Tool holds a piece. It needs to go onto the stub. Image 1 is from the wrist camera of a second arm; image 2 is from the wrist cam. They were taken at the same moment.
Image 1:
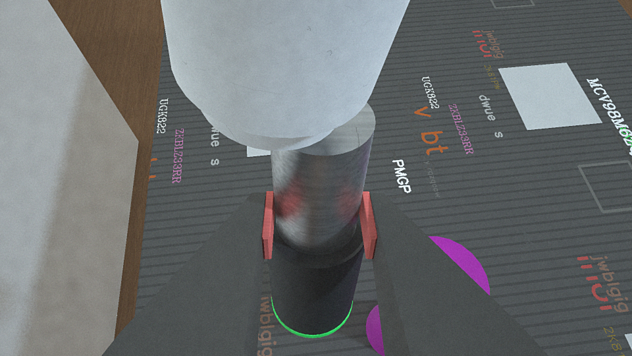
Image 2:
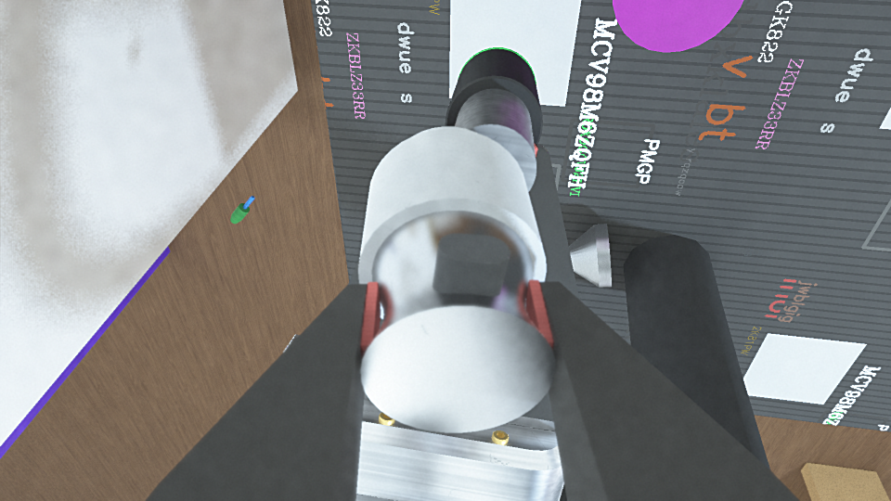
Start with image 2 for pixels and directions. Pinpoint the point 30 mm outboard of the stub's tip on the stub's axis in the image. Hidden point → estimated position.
(486, 225)
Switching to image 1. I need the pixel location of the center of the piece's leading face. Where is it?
(272, 92)
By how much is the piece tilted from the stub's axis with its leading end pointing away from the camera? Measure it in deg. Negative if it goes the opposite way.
+8.8
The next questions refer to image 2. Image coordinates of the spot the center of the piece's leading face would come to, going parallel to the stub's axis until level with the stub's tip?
(449, 169)
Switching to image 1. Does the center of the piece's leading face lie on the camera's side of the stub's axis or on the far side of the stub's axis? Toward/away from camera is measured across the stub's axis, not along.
Camera's side
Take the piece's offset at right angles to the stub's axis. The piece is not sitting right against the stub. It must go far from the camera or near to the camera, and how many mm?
Far from the camera, by 1.5 mm.
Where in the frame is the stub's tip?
(321, 117)
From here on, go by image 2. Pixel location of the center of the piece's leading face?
(446, 180)
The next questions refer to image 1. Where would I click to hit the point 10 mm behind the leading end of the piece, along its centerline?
(277, 48)
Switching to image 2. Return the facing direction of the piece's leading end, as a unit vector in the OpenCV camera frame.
[-0.03, -0.62, 0.78]
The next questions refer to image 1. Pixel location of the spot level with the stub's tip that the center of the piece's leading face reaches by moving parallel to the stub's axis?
(274, 122)
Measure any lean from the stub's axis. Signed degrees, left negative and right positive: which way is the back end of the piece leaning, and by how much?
+8.2°
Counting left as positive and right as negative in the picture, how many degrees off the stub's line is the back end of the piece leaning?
-8.2°
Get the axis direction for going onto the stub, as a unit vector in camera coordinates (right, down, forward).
[-0.03, 0.66, 0.75]
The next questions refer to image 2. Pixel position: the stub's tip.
(490, 169)
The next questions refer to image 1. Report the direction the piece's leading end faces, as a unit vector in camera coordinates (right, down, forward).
[-0.18, 0.53, 0.83]
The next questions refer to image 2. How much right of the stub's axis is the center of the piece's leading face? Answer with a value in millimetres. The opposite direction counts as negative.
-9.5
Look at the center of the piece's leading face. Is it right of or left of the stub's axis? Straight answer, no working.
Left
